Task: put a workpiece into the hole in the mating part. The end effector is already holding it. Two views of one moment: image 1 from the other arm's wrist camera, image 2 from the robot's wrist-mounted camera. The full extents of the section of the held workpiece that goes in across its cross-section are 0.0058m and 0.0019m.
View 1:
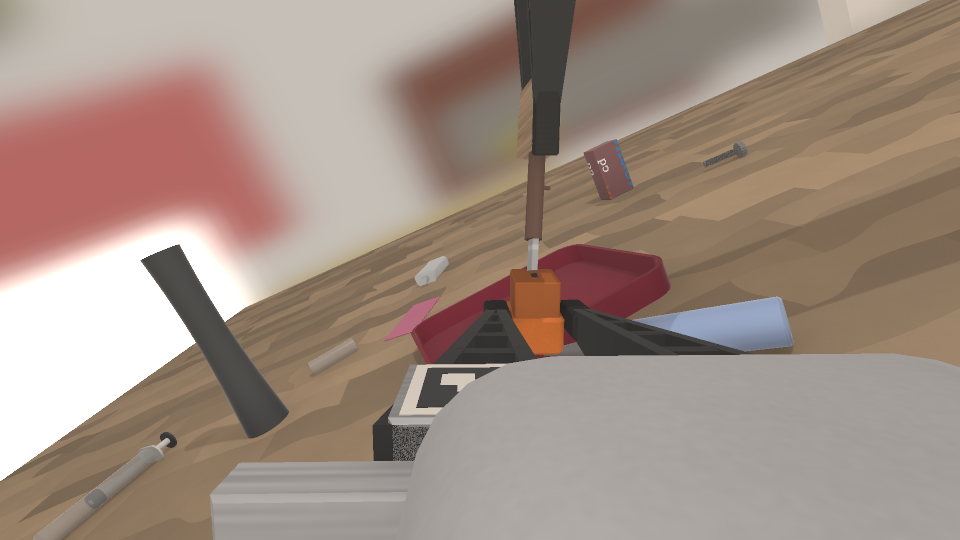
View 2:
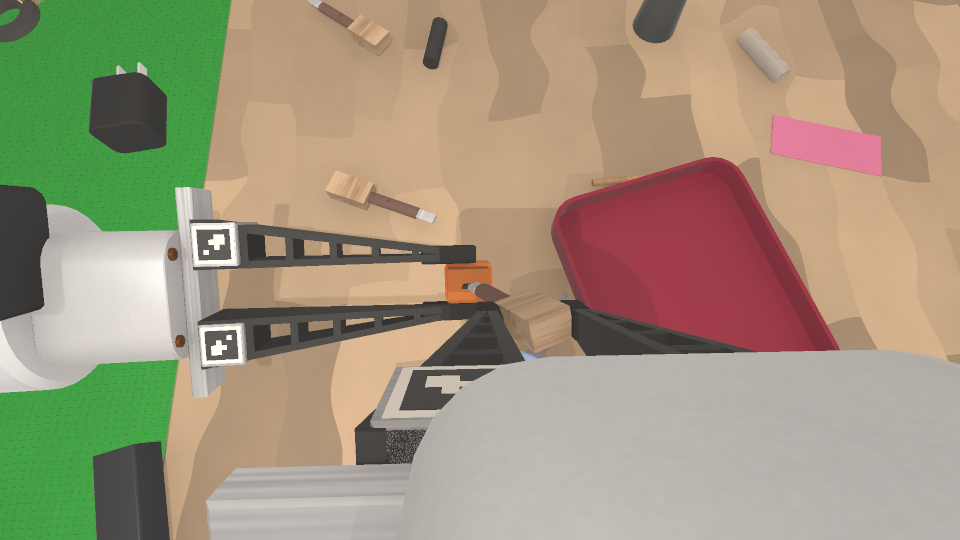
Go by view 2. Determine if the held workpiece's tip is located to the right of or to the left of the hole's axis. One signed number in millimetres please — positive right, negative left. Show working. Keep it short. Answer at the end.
Tip at (473, 285), hole at (468, 286)
Gap along the axis ≈ 1.1 mm
Pushed straight in, it lands at (473, 284)
Its miss has a component of 4.6 px right
Scale that way ≈ 2.34 px/mm
Offset = 4.6 / 2.34 = 2.0 mm
Answer: 2.0
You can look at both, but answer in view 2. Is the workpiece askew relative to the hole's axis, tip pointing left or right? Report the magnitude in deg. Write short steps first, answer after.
Tip at (473, 285)
50 mm back along its center line: (528, 315)
If it were straight, that would be at (475, 308)
The difference has a component of 53.7 px right
At about 3.1 px/mm, that's 53.7 / 3.1 = 17.3 mm
Its rear end leans asin(17.3 / 50) = 20° that way, so its tip points left
Answer: 20° left
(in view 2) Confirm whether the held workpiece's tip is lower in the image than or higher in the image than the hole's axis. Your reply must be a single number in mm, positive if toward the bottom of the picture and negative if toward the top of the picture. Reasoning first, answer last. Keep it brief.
Tip at (473, 285), hole at (468, 286)
Gap along the axis ≈ 1.1 mm
Pushed straight in, it lands at (473, 284)
Its miss has a component of 1.6 px toward the top of the picture
Scale that way ≈ 2.31 px/mm
Offset = 1.6 / 2.31 = 0.7 mm
Answer: -0.7
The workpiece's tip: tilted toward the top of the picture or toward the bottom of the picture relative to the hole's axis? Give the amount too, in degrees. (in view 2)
4° up
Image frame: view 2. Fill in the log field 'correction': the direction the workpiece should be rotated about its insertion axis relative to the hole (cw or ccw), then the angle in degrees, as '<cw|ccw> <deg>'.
cw 14
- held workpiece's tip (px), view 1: (531, 270)
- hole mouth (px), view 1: (534, 275)
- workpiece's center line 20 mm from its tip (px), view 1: (534, 212)
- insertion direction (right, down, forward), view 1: [0.00, 0.97, 0.23]
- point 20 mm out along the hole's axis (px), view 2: (468, 294)
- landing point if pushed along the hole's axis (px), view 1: (531, 273)
